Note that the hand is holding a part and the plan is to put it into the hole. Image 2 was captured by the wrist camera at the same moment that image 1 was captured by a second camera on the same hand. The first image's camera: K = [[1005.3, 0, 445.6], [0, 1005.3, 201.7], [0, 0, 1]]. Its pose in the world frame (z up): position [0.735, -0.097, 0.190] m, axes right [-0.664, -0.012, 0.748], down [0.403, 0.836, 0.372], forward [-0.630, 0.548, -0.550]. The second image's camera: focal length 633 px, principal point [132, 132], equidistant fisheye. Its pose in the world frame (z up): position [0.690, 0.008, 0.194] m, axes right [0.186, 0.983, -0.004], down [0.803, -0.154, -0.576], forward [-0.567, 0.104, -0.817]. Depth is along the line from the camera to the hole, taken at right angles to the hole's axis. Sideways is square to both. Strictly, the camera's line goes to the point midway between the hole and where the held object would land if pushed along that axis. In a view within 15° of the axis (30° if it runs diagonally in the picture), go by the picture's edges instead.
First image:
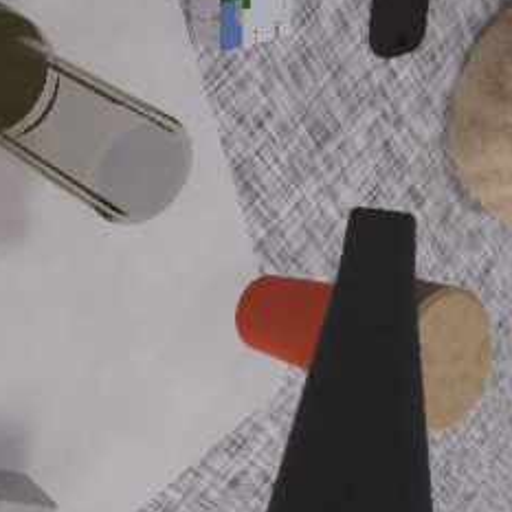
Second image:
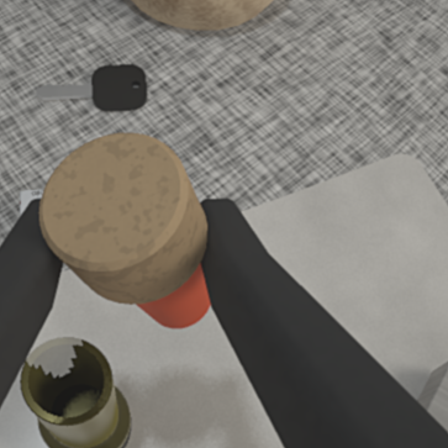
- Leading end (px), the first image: [266, 312]
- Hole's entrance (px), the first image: [142, 169]
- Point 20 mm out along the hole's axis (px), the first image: [211, 211]
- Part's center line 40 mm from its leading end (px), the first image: [421, 353]
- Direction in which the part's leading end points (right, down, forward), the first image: [-0.75, -0.10, 0.65]
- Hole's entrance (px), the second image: [66, 380]
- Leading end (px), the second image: [179, 296]
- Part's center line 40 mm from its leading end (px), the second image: [121, 213]
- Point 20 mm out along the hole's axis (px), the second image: [56, 359]
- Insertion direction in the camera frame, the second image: [0.00, 0.58, 0.82]
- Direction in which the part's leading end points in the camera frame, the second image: [0.29, 0.55, 0.78]
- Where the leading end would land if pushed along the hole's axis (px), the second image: [173, 324]
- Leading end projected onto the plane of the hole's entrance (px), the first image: [202, 269]

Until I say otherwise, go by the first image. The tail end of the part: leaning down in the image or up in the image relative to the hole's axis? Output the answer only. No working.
Up

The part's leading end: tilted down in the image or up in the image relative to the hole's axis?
Down

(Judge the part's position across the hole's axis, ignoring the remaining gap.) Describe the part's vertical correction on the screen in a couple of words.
Move it up

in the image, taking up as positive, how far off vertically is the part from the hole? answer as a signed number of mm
-9.8 mm

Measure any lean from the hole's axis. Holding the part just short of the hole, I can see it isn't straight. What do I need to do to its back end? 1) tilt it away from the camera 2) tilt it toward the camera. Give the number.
1

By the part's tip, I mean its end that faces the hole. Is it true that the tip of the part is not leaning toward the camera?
Yes

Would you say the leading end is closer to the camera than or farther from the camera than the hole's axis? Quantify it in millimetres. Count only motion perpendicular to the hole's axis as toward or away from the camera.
Farther, 27.3 mm

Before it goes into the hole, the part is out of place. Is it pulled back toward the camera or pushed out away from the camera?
Pushed out

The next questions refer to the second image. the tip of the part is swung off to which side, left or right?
right
